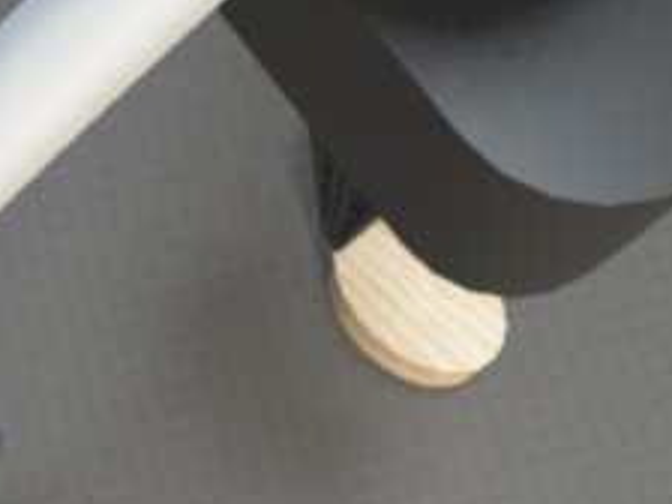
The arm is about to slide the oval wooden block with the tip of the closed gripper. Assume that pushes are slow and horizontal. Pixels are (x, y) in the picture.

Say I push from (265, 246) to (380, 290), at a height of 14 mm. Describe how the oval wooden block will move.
It slides along with almost no turn.
